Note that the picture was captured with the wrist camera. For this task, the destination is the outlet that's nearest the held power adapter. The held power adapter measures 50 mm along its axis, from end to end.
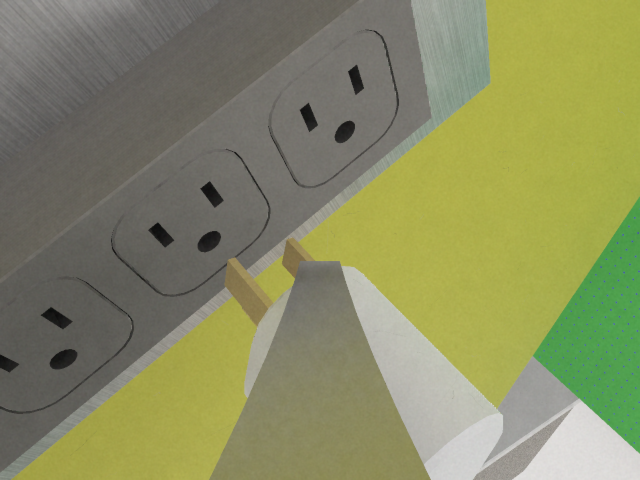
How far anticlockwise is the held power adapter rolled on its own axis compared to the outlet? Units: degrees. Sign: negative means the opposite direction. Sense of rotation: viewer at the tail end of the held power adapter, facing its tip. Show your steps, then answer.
Across its tip, its midline runs from (222, 291) to (285, 267)
Matched to the outlet, that would run from (225, 303) to (283, 255)
So it's rolled about 32° clockwise
Final answer: -32
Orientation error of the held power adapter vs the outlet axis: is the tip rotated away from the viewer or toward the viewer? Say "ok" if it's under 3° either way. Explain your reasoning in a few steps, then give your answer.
If it were straight, the held power adapter would be seen about 57° from end-on
It's seen about 57° from end-on
Its tail end leans 57 - 57 = 0°
Final answer: ok
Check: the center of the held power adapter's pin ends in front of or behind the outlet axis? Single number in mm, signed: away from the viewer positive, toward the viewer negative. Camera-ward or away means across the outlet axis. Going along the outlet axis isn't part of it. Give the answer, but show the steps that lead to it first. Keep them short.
Tip at (254, 279), outlet at (197, 227)
Gap along the axis ≈ 18.6 mm
Pushed straight in, it lands at (205, 221)
Its miss has a component of 0.2 px toward the viewer
Scale that way ≈ 3.17 px/mm
Offset = 0.2 / 3.17 = 0.1 mm
Final answer: -0.1
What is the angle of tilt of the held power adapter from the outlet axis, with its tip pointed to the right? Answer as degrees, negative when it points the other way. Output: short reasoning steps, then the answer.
Tip at (254, 279)
10 mm back along its center line: (284, 314)
If it were straight, that would be at (284, 314)
The difference has a component of 0.0 px to the left
At about 5.56 px/mm, that's 0.0 / 5.56 = 0.0 mm
Its tail end leans asin(0.0 / 10) = 0° that way
Final answer: 0
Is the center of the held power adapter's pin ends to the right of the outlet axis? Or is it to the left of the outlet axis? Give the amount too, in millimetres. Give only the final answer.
2.0 mm right
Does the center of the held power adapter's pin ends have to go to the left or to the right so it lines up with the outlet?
Left
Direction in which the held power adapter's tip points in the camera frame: [-0.59, -0.60, 0.53]
